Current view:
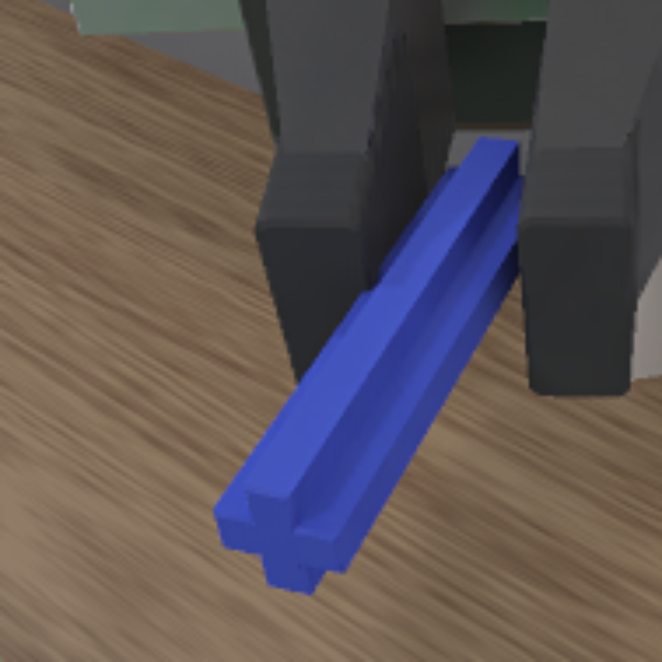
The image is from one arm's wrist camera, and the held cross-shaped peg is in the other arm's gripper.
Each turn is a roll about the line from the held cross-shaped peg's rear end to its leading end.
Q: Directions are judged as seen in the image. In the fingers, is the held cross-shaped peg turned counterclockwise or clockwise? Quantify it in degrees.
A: clockwise, 1°
